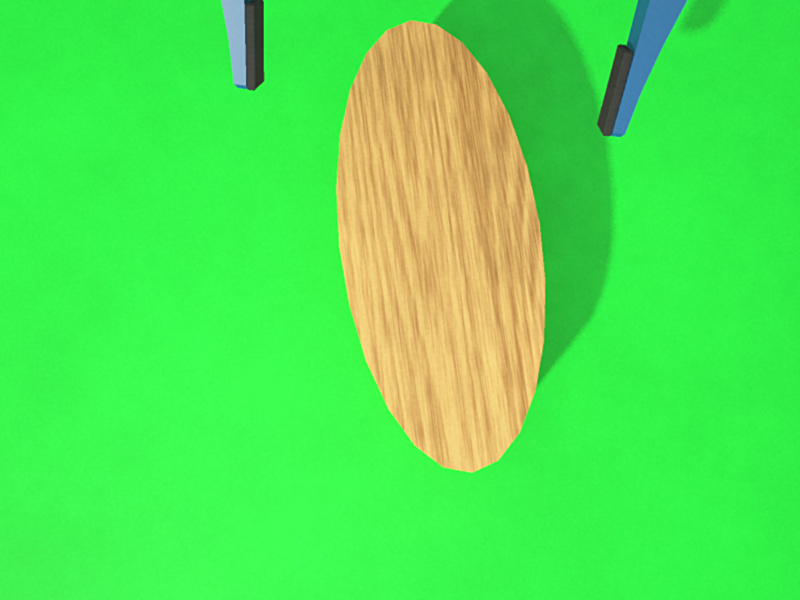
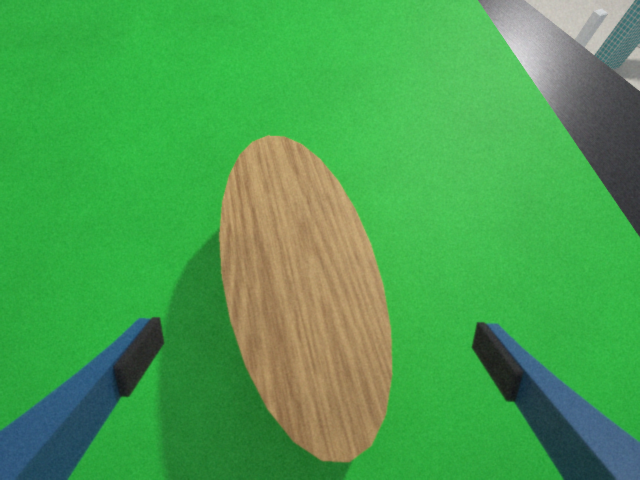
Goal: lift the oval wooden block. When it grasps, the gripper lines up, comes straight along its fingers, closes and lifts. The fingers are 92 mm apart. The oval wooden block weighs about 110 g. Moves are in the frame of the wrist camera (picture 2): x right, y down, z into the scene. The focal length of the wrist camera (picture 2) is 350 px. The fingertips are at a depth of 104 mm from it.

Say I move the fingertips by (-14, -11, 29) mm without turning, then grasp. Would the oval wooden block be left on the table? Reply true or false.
false

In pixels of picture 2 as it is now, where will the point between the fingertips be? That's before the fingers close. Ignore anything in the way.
(281, 281)

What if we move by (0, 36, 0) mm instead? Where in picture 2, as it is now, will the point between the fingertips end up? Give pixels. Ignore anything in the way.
(319, 453)

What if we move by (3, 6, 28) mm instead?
(328, 327)

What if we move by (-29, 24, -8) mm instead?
(214, 428)
